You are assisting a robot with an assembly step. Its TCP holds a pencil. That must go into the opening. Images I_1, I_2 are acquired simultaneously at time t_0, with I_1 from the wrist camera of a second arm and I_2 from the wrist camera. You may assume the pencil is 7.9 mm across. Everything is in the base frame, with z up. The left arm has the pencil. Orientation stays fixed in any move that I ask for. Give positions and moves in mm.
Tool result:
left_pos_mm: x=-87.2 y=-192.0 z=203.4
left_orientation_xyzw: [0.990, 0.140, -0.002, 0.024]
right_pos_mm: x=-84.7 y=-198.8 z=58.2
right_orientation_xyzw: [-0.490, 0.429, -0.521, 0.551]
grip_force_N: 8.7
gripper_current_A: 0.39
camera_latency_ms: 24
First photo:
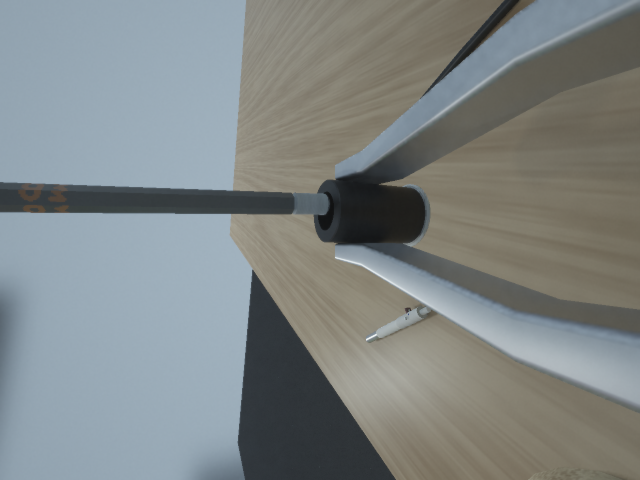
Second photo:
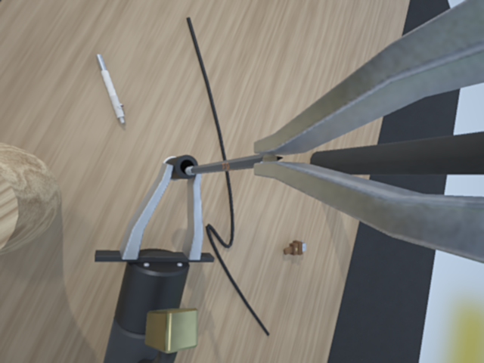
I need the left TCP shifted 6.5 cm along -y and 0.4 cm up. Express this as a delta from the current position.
x=0.0 y=-65.0 z=4.0
